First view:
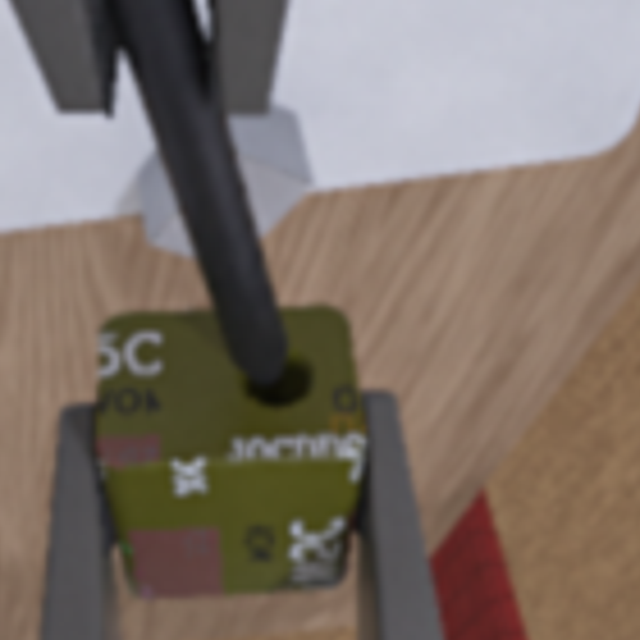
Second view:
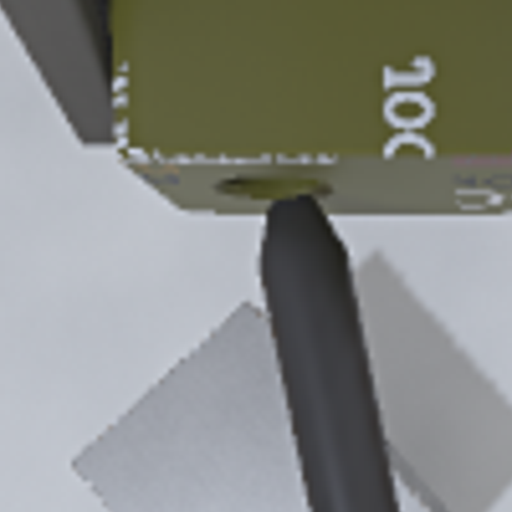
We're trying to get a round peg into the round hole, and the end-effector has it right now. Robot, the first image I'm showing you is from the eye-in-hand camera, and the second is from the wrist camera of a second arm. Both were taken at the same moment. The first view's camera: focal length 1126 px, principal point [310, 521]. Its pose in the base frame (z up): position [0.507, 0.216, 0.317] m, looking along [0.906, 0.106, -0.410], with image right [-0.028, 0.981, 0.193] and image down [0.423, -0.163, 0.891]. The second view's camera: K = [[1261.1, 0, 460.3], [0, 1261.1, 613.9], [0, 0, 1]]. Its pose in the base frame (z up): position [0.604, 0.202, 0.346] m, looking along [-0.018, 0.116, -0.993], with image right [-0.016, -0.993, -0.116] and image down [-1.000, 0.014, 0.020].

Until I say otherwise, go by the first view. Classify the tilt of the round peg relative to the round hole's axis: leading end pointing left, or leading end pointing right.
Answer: Right

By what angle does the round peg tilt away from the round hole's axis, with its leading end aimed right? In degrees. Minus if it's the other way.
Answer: 11

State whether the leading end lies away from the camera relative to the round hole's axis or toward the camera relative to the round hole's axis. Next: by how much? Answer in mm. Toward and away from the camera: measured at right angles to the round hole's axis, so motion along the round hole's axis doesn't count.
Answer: Toward, 0.1 mm

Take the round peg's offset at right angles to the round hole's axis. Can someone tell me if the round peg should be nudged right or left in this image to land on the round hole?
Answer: It should be nudged right.

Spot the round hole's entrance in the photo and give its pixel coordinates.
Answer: [276, 376]

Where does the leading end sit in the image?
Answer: [265, 371]

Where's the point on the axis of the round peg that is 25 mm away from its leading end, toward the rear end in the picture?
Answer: [226, 243]

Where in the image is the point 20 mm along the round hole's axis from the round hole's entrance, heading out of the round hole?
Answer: [277, 274]

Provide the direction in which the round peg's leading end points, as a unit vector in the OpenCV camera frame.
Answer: [0.16, 0.50, 0.85]

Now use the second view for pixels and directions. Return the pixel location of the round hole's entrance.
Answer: [274, 188]

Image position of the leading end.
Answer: [291, 201]

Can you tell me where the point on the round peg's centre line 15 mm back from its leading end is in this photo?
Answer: [325, 367]

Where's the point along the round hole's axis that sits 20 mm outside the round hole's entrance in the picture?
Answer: [279, 412]

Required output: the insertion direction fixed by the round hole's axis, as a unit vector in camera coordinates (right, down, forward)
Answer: [0.00, -0.99, -0.14]

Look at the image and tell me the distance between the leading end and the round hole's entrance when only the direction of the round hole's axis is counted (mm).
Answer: 1.2 mm

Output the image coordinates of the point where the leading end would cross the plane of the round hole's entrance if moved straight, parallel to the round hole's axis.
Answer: [291, 188]

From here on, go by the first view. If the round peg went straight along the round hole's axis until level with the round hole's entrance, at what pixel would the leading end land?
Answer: [265, 377]
